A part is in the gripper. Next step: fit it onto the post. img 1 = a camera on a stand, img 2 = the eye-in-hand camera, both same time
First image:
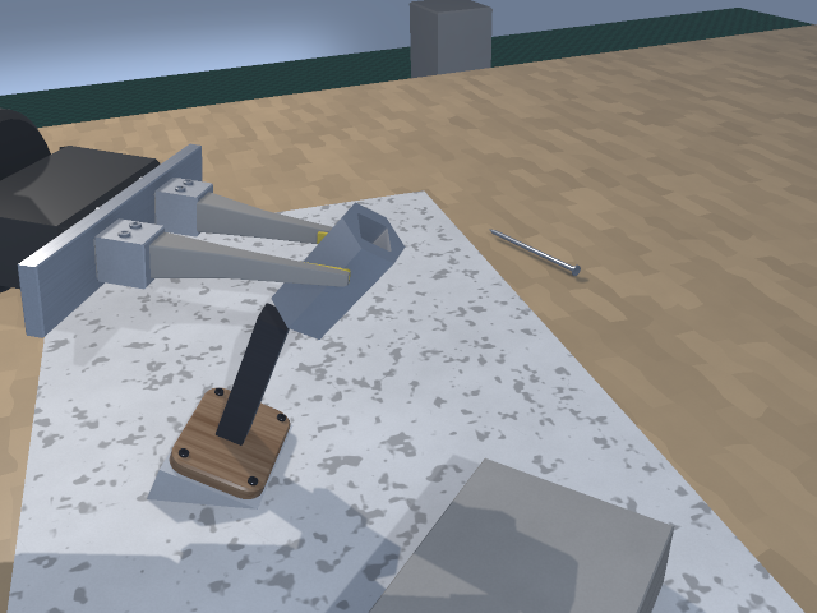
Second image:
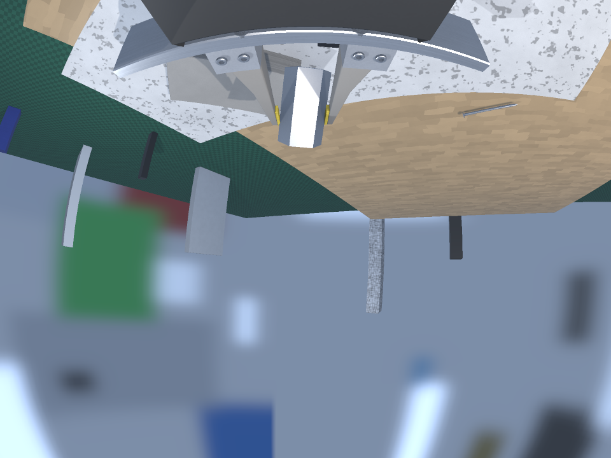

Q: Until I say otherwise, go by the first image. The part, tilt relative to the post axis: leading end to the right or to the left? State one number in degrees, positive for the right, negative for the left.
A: -16
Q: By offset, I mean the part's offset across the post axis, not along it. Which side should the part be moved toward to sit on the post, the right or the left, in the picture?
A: left
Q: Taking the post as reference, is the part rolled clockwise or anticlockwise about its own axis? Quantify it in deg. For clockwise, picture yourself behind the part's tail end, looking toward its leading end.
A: 23 degrees anticlockwise
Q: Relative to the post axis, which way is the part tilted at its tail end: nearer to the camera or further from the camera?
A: nearer
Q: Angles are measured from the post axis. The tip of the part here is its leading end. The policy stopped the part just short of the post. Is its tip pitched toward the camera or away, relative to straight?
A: Its tip is pitched away from the camera.
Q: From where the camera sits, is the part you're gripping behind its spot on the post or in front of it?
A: In front
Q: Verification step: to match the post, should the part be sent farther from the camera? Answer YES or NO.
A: YES
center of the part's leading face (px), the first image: (302, 310)
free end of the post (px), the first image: (276, 316)
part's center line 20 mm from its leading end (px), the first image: (331, 278)
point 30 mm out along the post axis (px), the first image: (299, 256)
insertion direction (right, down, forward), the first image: [-0.37, 0.77, 0.52]
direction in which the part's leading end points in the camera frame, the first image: [-0.61, 0.59, 0.53]
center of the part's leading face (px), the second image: (308, 69)
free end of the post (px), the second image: (329, 42)
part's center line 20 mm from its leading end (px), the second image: (304, 101)
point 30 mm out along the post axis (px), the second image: (327, 89)
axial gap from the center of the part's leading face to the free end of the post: 14.8 mm
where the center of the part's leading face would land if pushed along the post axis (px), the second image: (309, 47)
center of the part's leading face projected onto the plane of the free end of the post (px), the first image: (290, 340)
